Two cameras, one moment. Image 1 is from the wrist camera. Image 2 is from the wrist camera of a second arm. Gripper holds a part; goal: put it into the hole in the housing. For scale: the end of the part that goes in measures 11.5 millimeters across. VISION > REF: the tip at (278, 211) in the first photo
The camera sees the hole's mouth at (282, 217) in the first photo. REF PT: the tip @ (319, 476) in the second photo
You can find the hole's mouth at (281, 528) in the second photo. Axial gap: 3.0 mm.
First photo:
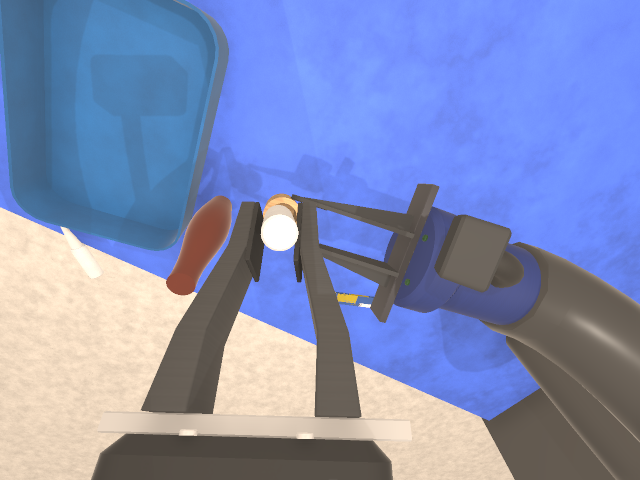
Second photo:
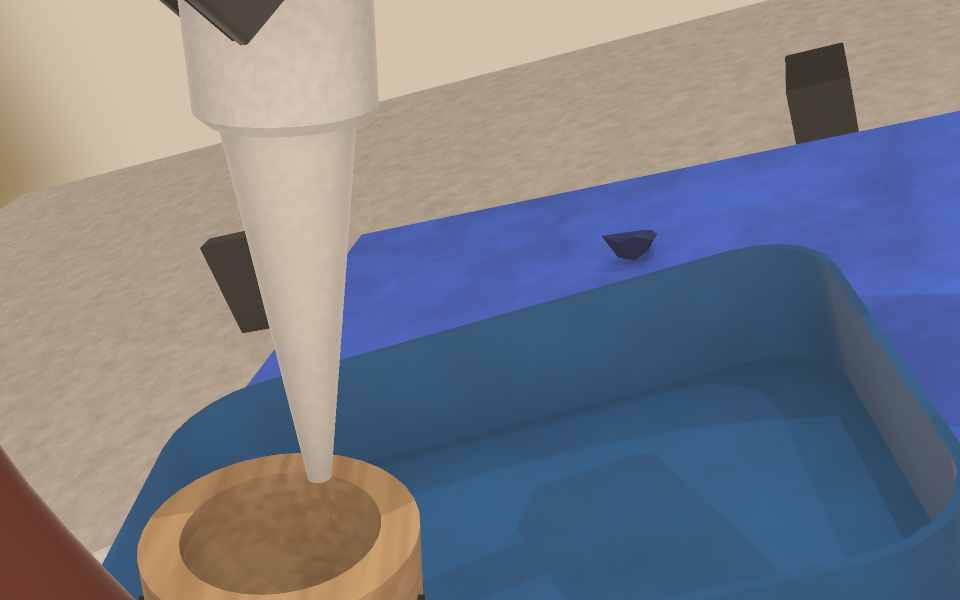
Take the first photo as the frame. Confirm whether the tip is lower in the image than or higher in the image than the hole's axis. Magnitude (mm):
4.4 mm higher
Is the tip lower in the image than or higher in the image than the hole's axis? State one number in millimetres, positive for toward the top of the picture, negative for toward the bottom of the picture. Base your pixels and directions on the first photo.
4.4
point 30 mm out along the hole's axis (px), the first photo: (283, 224)
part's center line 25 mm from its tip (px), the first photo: (278, 216)
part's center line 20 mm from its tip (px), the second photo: (303, 288)
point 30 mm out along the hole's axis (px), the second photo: (249, 230)
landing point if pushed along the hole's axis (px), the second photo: (321, 501)
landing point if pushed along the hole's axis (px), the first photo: (278, 210)
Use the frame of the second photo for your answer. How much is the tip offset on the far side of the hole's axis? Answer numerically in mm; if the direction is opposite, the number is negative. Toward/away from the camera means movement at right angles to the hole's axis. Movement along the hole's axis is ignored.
3.4
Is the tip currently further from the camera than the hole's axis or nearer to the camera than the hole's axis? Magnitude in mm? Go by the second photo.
3.4 mm further
